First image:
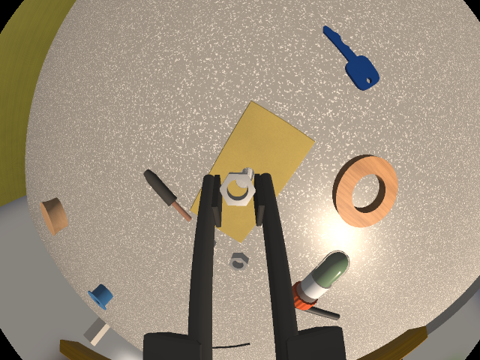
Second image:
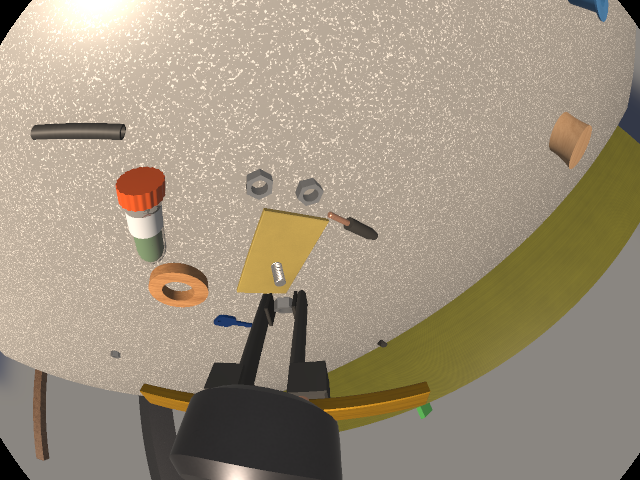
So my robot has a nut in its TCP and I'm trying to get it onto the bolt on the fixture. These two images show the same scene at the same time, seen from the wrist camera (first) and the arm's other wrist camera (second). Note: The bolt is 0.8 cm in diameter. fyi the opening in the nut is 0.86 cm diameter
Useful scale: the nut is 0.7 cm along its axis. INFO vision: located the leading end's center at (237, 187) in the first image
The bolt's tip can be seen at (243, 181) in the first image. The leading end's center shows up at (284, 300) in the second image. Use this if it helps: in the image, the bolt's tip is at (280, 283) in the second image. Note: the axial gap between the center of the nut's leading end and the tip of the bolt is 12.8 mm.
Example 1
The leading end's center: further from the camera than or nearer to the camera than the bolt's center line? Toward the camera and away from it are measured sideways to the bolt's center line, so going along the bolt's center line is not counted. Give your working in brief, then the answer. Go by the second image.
The second image: leading end at (284, 300), bolt at (280, 283)
The first image: leading end at (237, 187), bolt at (243, 181)
Let g be the gap along the axis, d the offset away from the second image's camera, and s the offset to the right in the second image
s ≈ 0.1 mm
In the second image it looks 11.2 mm out along the axis: 0.84 g + 0.54 d = 11.2
In the first image it looks 3.5 mm out along the axis: 0.33 g - 0.84 d + 0.43 s = 3.5
Solving: g = 12.8 mm, d = 0.9 mm
Answer: further

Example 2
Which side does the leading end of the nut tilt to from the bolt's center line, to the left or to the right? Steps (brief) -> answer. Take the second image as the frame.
Leading end at (284, 300)
10 mm back along its center line: (285, 315)
If it were straight, that would be at (288, 314)
The difference has a component of 3.3 px to the left
At about 1.59 px/mm, that's 3.3 / 1.59 = 2.1 mm
Its back end leans asin(2.1 / 10) = 12° that way, so its leading end points to the right
Answer: right

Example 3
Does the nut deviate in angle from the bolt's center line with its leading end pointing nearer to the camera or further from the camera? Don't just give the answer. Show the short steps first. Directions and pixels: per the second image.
Leading end at (284, 300)
10 mm back along its center line: (285, 315)
If it were straight, that would be at (288, 314)
The difference has a component of 1.0 px further from the camera
At about 0.67 px/mm, that's 1.0 / 0.67 = 1.5 mm
Its back end leans asin(1.5 / 10) = 9° that way, so its leading end points nearer to the camera
Answer: nearer
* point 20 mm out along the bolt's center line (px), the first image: (233, 194)
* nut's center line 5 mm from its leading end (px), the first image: (237, 189)
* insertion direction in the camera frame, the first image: [0.18, -0.27, 0.95]
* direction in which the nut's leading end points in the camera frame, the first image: [-0.04, -0.15, 0.99]
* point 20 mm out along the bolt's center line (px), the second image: (286, 309)
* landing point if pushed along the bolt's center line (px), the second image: (280, 284)
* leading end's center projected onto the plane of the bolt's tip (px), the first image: (243, 179)
